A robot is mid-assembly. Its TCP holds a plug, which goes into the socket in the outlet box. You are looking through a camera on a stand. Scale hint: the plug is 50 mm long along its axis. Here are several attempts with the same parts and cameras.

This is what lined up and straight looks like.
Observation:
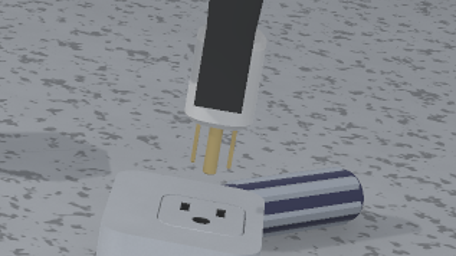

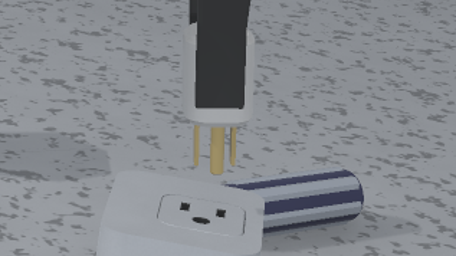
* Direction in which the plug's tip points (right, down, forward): [0.02, 0.97, 0.24]
